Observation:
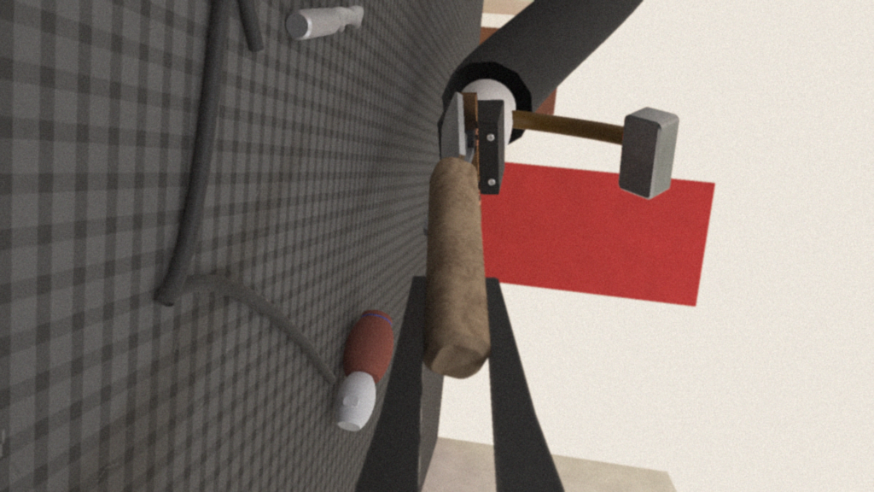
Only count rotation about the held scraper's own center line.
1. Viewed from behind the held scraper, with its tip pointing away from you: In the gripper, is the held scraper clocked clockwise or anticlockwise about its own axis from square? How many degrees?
20° clockwise
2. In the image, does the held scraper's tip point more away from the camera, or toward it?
Away
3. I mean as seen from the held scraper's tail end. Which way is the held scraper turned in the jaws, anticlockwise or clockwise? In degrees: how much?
20° clockwise
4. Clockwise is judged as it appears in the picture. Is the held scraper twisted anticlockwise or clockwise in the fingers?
Clockwise
